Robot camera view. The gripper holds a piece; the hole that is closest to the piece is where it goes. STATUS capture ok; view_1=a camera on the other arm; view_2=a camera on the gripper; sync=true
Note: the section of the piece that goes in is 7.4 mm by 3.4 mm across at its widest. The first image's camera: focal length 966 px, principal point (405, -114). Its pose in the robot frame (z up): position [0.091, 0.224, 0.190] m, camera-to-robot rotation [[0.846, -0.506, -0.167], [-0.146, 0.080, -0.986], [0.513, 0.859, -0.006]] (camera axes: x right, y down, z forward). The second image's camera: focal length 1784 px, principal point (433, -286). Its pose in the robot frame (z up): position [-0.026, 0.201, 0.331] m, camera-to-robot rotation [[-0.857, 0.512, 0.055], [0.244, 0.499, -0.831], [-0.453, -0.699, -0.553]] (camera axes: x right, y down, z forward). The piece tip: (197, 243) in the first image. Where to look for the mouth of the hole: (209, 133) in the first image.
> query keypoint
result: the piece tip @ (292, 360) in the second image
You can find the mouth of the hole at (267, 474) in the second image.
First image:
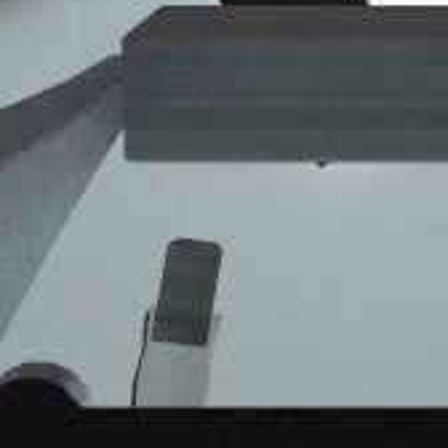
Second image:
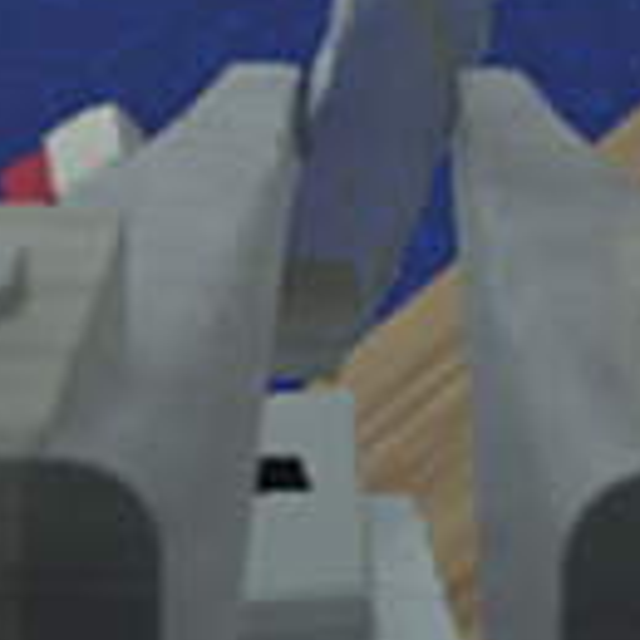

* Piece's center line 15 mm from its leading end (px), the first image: (177, 356)
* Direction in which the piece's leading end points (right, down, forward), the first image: [0.15, -0.98, 0.11]
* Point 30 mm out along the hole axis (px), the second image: (271, 227)
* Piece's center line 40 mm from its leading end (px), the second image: (395, 63)
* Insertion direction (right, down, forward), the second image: [-0.06, 0.86, 0.50]
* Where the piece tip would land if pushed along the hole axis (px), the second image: (289, 479)
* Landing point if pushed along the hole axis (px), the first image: (195, 134)
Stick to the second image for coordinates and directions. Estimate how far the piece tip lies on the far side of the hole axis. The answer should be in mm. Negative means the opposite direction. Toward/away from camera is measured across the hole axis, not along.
-0.5
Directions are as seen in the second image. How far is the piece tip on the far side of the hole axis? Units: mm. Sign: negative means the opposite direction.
-0.5
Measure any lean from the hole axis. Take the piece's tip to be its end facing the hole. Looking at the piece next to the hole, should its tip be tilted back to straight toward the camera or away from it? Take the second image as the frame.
Its tip should be tilted back toward the camera.
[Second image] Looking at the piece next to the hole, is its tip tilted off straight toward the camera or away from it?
Its tip is tilted off away from the camera.
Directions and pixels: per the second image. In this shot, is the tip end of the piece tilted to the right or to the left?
It's tilted to the left.
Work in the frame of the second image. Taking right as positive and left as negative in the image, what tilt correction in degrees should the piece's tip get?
9°
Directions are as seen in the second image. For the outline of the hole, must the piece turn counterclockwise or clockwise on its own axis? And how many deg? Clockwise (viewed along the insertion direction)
Counterclockwise, 4 degrees
